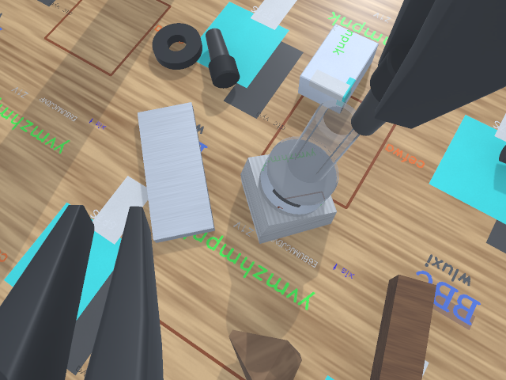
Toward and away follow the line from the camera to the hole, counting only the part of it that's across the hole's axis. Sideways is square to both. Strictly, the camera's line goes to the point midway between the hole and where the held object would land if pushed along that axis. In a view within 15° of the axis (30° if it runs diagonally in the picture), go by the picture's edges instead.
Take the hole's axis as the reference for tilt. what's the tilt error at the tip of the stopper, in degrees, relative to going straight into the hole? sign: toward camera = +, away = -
-4°
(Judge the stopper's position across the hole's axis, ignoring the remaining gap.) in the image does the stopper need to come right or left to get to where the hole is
left
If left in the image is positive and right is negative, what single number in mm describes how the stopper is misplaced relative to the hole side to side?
-8.6 mm
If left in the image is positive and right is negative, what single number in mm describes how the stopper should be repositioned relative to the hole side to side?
+8.6 mm
